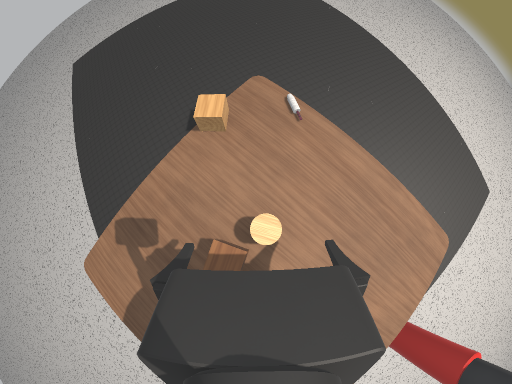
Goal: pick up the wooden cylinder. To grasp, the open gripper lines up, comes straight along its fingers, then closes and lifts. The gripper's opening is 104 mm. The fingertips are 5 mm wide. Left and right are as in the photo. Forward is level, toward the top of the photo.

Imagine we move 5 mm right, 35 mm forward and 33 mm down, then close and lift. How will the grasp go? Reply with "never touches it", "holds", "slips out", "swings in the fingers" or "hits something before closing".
never touches it
